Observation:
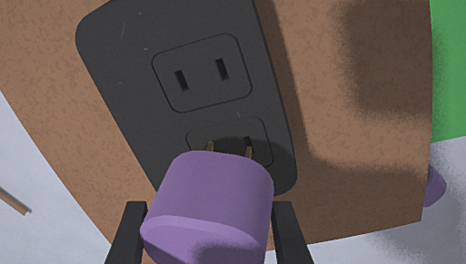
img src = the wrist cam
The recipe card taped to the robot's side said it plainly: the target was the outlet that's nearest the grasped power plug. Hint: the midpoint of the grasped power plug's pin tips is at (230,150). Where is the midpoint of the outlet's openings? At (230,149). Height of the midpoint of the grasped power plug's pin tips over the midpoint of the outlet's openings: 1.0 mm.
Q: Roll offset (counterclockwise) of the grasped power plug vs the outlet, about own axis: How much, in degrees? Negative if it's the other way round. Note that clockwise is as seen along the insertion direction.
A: -19
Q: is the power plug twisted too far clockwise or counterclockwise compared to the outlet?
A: clockwise
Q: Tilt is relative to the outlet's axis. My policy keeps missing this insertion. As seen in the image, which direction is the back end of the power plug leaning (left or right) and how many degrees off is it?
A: Left, 7 degrees
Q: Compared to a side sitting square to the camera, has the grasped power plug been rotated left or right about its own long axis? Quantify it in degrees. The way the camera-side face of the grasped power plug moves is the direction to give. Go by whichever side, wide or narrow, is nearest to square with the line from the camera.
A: 11° left
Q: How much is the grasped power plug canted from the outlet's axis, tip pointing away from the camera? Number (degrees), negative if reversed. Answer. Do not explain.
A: -1
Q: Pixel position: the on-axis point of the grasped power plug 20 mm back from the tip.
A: (218,192)
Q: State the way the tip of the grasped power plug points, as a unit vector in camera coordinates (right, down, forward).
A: [0.21, -0.61, 0.76]
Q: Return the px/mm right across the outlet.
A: 3.0
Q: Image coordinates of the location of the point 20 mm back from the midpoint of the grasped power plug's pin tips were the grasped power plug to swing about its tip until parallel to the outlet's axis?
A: (226,192)
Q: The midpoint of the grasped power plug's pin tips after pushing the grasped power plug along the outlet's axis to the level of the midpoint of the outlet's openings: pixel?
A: (230,149)
